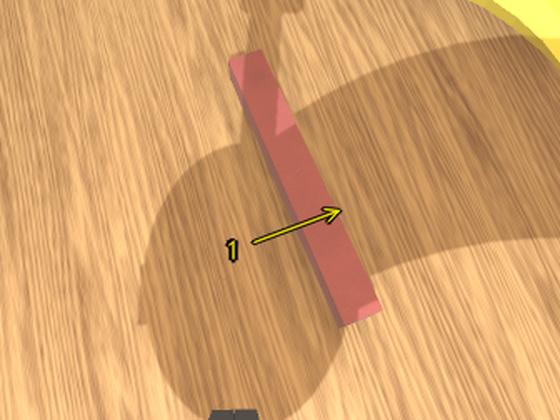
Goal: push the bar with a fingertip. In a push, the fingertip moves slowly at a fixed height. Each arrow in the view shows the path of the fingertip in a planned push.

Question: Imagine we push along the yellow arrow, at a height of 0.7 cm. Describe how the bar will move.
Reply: It slides, and turns counterclockwise by about 20° (seen from above).
